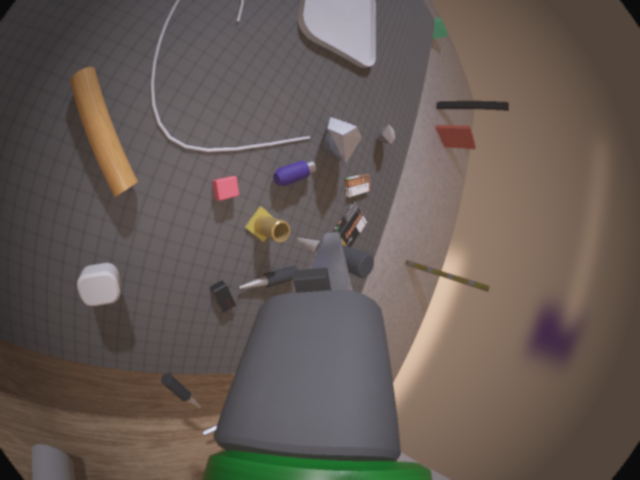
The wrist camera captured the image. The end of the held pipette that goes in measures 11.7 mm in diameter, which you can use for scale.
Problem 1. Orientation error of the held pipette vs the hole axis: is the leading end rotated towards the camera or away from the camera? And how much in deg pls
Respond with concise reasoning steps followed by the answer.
Leading end at [298, 239]
50 mm back along its center line: [336, 254]
If it were straight, that would be at [338, 254]
The difference has a component of 1.7 px towards the camera
At about 0.83 px/mm, that's 1.7 / 0.83 = 2.0 mm
Its back end leans asin(2.0 / 50) = 2° that way, so its leading end points away from the camera
Final answer: Away, 2°
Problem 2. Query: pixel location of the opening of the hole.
[281, 231]
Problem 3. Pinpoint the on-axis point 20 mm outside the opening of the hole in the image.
[293, 236]
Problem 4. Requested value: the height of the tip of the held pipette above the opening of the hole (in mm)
27.8 mm
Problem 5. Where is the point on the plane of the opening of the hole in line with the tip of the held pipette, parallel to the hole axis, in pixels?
[281, 232]
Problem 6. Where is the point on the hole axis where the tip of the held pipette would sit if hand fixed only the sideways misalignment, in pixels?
[298, 238]
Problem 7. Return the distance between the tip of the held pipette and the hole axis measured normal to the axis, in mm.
1.0 mm
